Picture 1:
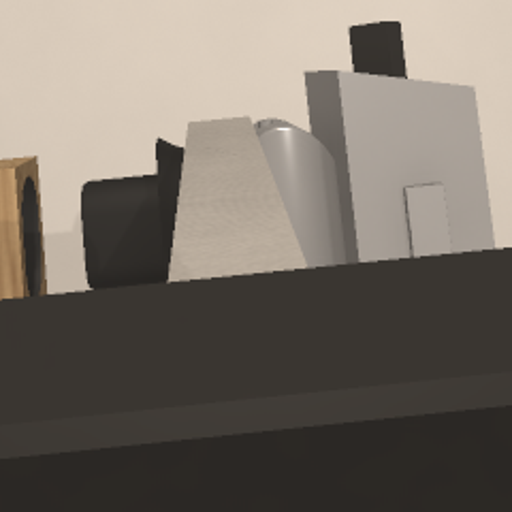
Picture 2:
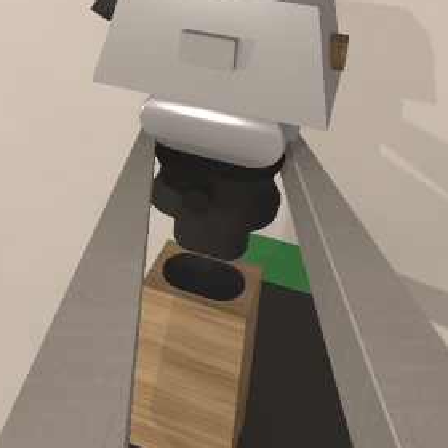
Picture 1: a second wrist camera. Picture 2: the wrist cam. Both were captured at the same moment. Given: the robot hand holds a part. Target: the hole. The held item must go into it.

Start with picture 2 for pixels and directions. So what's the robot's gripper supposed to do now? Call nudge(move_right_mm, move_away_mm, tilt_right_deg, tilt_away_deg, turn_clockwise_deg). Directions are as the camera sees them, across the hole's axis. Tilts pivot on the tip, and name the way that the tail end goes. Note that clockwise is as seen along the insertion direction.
nudge(-0.9, -0.4, 0, 0, 0)
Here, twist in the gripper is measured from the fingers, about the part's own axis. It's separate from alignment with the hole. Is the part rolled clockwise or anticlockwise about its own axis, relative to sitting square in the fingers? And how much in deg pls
Clockwise, 20 degrees
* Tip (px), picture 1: (87, 235)
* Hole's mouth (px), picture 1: (32, 237)
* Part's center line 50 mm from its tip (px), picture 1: (343, 208)
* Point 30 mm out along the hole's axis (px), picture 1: (188, 221)
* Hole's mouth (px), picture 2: (203, 275)
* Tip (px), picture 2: (210, 241)
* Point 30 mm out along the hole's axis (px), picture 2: (213, 177)
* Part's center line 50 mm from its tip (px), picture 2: (227, 67)
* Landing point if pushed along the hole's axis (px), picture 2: (207, 275)
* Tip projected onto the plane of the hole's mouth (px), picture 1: (33, 241)
